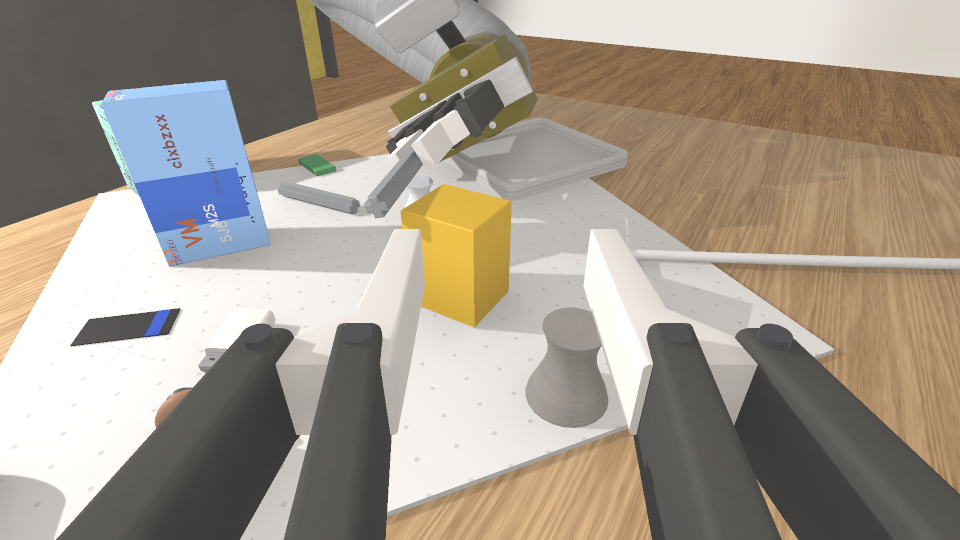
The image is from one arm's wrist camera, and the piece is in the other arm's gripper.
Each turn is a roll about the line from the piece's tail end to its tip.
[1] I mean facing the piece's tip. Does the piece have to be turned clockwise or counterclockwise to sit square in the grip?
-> counterclockwise
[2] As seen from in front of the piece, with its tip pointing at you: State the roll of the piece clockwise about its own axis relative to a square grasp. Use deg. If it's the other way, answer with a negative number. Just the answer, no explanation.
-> 17.9
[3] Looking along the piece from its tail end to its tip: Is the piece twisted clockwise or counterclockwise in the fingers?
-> counterclockwise
